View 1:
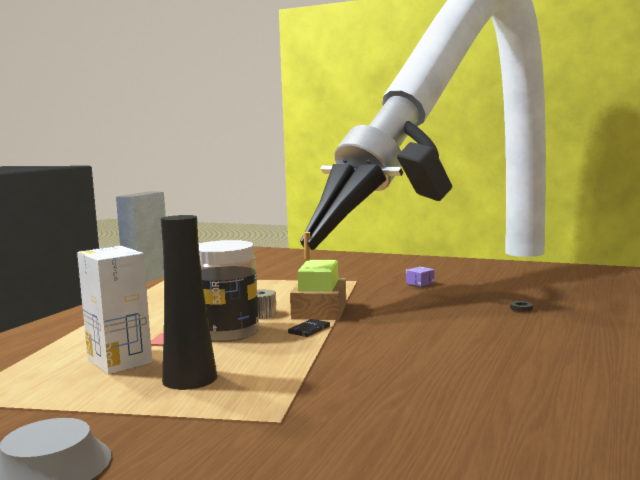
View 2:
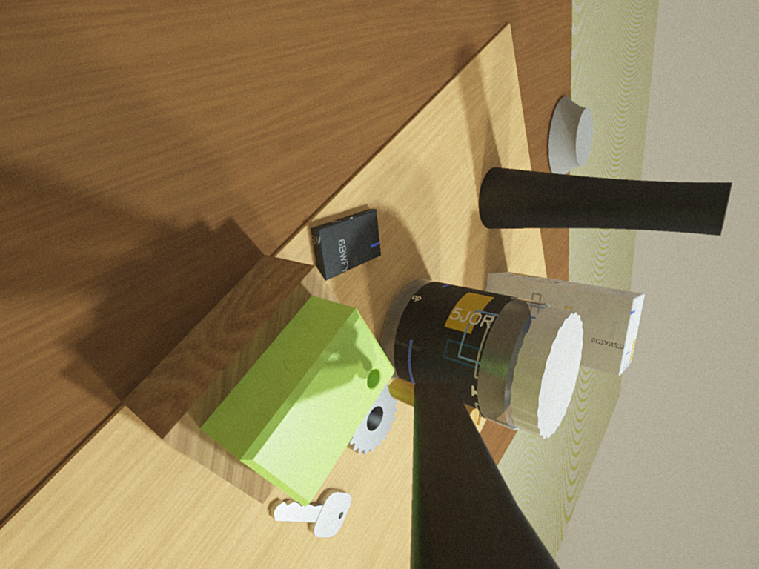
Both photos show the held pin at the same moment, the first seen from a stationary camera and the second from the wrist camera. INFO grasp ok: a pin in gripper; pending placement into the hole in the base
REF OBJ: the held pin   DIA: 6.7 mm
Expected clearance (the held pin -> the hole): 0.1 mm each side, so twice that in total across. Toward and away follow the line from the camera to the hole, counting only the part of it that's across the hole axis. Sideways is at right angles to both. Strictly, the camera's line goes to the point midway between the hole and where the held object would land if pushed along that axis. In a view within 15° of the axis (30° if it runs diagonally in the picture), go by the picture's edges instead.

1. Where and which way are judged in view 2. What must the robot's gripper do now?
It's lined up and straight, so push it straight in.
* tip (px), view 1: [307, 261]
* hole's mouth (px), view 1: [308, 267]
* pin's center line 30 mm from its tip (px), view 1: [306, 232]
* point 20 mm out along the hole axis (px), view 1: [307, 249]
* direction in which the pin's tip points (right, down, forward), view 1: [0.03, 0.98, 0.17]
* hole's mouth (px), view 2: [374, 378]
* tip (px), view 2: [390, 385]
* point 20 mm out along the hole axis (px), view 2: [422, 399]
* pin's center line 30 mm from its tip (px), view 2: [472, 419]
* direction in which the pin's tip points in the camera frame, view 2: [-0.76, -0.17, 0.63]
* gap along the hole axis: 0.73 cm
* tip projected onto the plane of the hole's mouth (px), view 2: [374, 378]
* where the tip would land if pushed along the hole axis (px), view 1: [308, 267]
